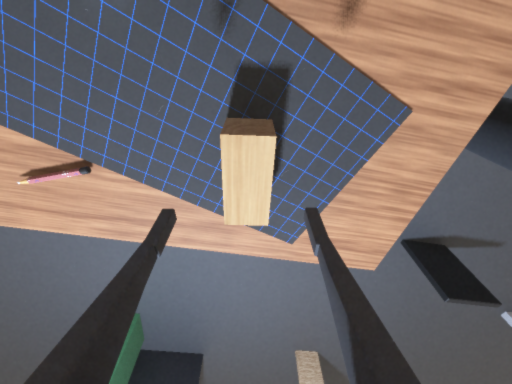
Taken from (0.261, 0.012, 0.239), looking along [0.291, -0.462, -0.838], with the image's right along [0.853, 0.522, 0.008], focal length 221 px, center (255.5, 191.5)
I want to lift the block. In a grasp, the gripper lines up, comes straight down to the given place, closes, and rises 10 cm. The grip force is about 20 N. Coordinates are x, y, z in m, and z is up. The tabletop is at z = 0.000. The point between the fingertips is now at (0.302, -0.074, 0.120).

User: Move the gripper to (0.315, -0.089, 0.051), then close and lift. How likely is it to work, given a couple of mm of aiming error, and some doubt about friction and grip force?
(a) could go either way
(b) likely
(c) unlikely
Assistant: a
